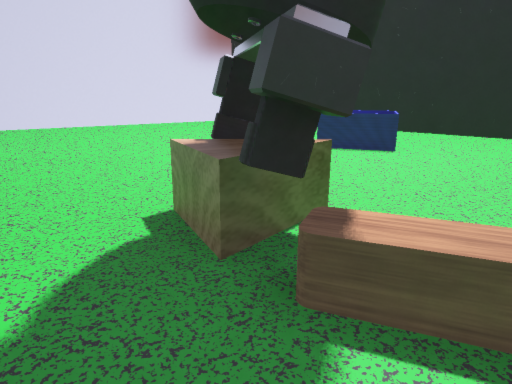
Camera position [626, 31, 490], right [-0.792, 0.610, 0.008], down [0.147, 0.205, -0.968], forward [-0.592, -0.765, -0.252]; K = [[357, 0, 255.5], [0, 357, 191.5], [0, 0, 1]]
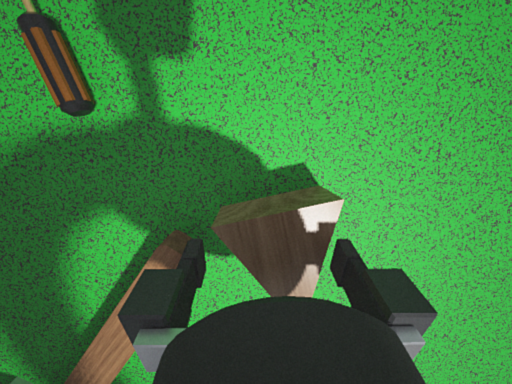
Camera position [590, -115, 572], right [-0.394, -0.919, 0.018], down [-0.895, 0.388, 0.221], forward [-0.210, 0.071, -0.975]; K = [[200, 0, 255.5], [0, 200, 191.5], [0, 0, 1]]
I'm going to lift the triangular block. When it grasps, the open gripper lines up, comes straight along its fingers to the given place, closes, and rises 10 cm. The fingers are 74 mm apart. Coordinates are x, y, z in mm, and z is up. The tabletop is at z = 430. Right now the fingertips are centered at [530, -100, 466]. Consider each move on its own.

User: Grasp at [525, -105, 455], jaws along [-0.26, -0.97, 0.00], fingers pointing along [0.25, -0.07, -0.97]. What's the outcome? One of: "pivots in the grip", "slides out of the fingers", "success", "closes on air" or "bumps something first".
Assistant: success

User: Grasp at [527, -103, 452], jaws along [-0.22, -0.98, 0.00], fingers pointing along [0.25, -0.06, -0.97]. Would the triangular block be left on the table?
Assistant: No

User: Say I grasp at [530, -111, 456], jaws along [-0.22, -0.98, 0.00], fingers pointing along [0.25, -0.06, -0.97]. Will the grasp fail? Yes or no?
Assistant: No

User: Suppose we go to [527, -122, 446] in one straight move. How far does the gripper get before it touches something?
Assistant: About 12 mm

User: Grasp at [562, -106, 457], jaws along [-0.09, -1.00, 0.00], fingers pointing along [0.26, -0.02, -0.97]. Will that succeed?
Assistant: No

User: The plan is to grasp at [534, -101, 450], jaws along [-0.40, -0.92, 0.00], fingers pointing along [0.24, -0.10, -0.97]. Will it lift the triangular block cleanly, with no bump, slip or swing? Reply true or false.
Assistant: true
